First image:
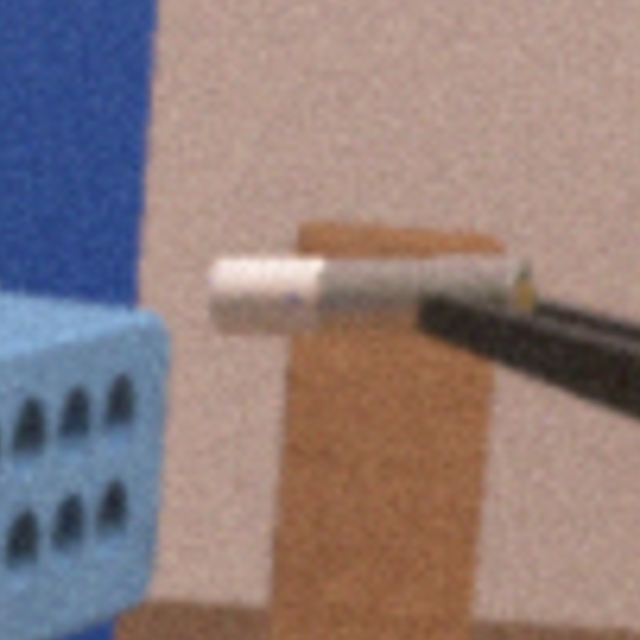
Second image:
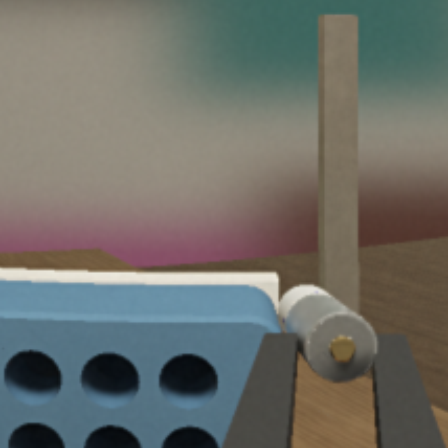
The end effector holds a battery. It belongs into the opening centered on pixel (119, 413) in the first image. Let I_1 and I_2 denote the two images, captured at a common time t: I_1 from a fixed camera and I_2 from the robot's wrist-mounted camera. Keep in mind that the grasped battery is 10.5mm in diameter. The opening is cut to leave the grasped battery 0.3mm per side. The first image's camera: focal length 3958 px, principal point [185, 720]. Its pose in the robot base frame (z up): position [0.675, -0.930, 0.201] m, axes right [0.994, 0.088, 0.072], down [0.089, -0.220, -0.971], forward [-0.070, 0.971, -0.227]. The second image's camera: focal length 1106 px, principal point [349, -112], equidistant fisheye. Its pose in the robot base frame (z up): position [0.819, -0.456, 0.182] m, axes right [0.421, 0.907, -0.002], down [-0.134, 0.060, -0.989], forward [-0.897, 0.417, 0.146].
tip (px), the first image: [220, 298]
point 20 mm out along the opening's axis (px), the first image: [255, 432]
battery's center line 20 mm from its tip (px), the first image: [355, 297]
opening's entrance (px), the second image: [188, 381]
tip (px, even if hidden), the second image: [306, 313]
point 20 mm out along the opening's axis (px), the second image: [186, 415]
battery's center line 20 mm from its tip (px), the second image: [320, 327]
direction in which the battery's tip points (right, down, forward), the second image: [-0.15, 0.26, 0.95]
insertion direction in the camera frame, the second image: [-0.13, 0.15, 0.98]
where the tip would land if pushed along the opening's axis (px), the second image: [303, 307]
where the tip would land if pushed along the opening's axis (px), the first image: [187, 294]
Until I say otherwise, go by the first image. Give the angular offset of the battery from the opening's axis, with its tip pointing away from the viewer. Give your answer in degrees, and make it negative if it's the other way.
-1
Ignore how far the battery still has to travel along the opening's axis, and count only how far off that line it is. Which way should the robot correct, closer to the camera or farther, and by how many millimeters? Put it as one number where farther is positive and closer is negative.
-19.1 mm
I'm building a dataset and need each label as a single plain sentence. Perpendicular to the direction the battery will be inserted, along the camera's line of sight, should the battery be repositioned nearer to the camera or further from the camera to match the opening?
It should be repositioned nearer to the camera.
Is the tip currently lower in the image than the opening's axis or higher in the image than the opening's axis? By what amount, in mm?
17.4 mm higher
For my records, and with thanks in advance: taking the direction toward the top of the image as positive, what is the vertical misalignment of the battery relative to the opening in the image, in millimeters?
+17.4 mm
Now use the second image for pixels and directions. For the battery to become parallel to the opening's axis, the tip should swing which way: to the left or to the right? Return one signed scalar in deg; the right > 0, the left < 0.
2
